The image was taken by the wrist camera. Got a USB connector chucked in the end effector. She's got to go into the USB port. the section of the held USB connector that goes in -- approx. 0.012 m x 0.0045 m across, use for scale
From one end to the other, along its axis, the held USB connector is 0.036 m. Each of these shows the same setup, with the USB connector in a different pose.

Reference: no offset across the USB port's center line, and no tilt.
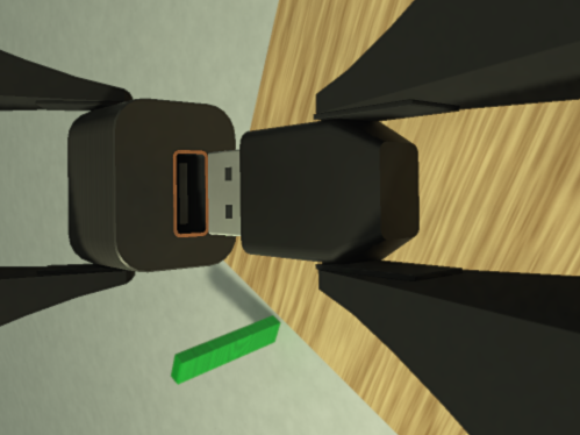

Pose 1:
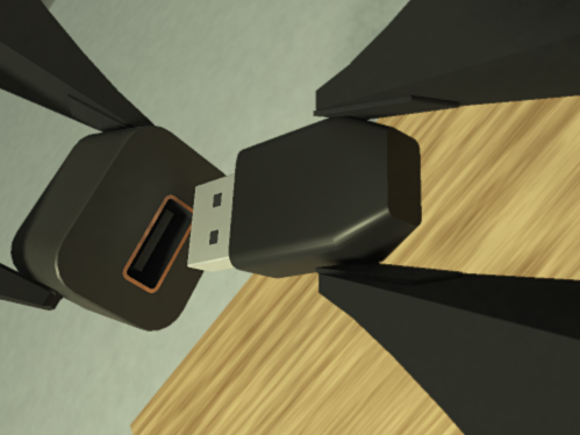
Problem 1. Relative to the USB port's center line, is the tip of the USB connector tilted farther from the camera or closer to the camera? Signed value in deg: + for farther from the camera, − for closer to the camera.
-4

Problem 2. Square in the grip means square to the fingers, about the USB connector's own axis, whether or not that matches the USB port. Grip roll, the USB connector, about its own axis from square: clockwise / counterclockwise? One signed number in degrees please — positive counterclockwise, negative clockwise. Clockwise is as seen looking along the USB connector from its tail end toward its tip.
-16

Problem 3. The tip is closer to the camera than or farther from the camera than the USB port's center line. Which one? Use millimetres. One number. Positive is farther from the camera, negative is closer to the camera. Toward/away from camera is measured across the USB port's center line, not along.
3.8

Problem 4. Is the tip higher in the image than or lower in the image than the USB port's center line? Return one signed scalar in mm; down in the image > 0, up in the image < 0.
-2.8

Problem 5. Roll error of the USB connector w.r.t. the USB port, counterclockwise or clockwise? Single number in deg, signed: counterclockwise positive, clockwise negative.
18

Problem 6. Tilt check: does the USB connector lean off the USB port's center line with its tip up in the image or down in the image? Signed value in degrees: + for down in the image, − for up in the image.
13

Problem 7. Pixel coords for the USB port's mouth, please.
x=161, y=243

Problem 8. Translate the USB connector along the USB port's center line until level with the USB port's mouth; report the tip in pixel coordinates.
x=187, y=227

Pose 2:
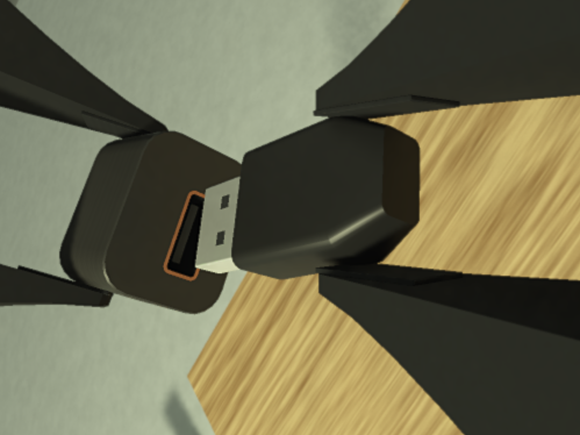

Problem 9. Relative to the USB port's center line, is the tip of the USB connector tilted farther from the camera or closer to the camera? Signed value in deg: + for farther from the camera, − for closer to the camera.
-3

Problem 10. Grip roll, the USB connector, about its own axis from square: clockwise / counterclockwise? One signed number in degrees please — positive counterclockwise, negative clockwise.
-18

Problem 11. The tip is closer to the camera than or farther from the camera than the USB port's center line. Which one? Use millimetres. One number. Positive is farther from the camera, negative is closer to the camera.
-2.3

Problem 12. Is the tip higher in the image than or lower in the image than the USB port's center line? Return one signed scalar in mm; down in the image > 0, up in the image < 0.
-0.9

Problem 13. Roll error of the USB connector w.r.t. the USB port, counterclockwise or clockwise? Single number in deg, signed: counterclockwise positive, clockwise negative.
5

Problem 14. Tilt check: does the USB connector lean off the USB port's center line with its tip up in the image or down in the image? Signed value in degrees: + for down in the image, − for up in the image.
12

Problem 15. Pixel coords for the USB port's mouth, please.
x=192, y=235

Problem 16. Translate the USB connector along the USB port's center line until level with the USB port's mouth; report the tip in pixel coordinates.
x=180, y=228
